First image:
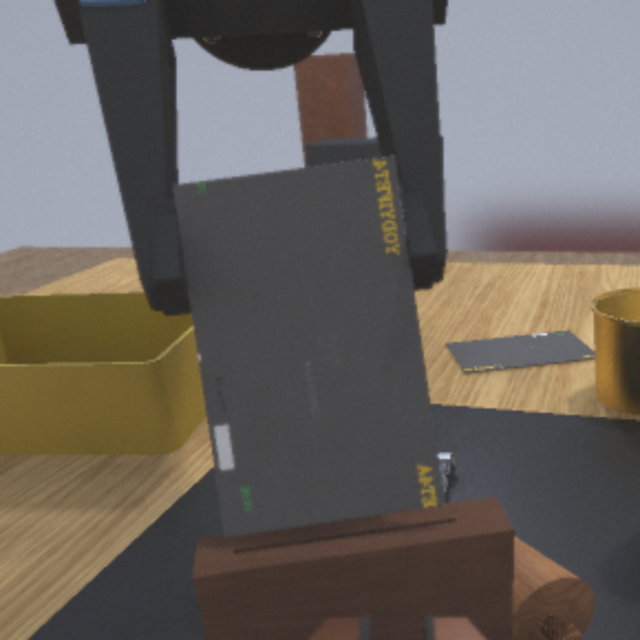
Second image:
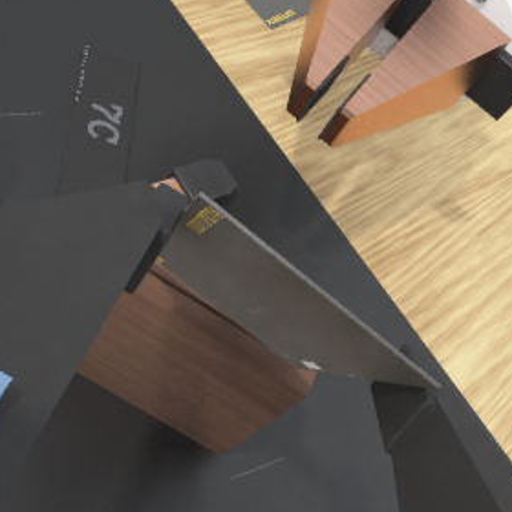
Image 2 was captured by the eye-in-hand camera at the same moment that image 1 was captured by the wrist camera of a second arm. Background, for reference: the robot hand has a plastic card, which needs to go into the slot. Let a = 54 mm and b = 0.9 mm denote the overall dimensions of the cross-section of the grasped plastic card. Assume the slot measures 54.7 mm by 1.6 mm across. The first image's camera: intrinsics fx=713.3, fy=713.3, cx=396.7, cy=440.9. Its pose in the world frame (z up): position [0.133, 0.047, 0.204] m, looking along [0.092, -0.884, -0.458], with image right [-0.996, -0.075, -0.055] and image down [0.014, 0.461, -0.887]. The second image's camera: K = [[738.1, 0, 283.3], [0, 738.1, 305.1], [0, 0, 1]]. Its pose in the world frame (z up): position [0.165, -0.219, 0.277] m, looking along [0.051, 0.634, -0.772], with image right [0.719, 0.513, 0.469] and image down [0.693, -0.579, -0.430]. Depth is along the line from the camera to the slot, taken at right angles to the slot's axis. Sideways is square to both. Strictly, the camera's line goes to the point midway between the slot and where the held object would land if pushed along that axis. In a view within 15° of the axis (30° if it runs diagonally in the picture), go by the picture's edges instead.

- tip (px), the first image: (335, 521)
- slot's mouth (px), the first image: (347, 535)
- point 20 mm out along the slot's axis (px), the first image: (339, 464)
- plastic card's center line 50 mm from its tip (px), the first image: (306, 317)
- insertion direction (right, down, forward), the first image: [0.06, 0.89, 0.46]
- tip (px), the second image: (222, 310)
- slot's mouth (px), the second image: (211, 309)
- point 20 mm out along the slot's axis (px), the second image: (241, 277)
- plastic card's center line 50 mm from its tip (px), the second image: (269, 303)
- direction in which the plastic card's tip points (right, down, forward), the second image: [-0.28, 0.04, 0.96]
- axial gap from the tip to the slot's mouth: 3.9 mm
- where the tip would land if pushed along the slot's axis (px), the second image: (217, 316)
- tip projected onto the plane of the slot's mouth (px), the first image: (337, 534)
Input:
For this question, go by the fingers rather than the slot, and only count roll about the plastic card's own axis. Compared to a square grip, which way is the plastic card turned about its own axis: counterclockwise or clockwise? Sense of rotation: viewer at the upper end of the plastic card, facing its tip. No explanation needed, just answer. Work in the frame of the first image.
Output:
clockwise
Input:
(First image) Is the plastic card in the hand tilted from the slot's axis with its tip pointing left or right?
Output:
right
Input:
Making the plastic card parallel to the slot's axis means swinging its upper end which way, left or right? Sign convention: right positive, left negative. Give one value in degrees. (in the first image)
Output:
2.1
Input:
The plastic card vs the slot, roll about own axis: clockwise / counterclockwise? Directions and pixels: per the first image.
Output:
clockwise
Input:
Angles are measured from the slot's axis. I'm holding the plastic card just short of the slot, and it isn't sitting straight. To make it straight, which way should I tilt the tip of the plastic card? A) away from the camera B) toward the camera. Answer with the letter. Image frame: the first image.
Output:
A
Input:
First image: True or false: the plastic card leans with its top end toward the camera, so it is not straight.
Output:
False
